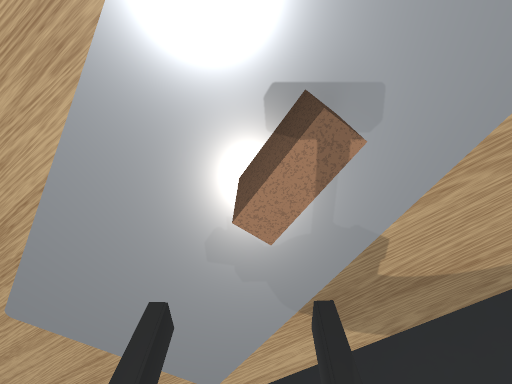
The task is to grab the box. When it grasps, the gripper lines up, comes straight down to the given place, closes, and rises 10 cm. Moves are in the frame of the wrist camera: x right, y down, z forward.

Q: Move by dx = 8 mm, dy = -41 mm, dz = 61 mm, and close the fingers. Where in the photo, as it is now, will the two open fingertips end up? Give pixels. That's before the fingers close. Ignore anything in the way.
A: (212, 208) and (305, 207)

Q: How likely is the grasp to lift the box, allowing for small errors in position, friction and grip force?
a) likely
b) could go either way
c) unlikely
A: a

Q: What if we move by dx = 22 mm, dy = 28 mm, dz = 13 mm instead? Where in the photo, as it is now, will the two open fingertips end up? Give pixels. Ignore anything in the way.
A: (227, 362) and (354, 362)

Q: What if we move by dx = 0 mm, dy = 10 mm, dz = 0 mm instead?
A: (171, 337) and (312, 336)

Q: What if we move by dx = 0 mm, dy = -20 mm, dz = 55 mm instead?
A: (198, 243) and (294, 241)
